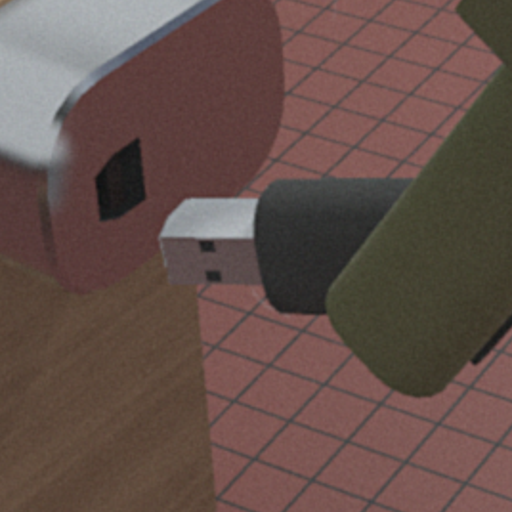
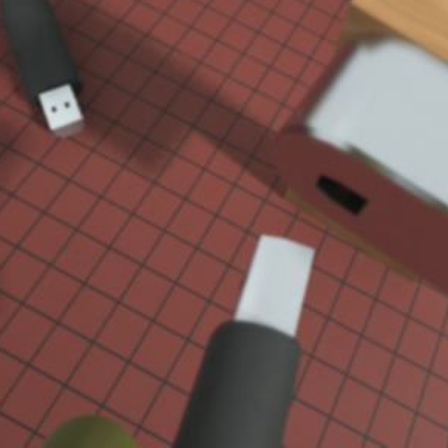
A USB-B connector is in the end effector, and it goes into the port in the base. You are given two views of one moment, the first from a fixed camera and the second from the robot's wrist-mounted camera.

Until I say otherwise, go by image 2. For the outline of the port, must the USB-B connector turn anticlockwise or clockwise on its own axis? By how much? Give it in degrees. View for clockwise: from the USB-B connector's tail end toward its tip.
6.6° anticlockwise

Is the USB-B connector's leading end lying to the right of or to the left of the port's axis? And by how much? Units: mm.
2.9 mm left

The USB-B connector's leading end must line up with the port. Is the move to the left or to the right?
right

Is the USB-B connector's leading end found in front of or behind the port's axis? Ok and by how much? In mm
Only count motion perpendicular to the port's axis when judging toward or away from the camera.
2.8 mm behind

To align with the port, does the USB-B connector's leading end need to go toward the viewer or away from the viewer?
toward

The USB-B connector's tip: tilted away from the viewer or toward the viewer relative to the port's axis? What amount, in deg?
11.9° away

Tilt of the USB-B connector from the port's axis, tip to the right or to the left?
left
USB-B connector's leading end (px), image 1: (177, 246)
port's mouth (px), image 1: (120, 183)
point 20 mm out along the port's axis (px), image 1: (261, 241)
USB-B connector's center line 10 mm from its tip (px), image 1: (260, 246)
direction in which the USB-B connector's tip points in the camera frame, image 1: [-0.92, -0.03, 0.39]
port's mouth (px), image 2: (339, 194)
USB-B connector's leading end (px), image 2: (281, 249)
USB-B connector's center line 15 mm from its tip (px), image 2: (248, 366)
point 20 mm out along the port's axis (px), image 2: (260, 324)
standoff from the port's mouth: 10.4 mm
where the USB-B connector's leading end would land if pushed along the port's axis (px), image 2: (320, 189)
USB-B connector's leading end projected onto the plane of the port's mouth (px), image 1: (105, 216)

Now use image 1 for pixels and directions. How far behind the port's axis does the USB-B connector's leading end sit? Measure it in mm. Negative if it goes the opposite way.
-0.3
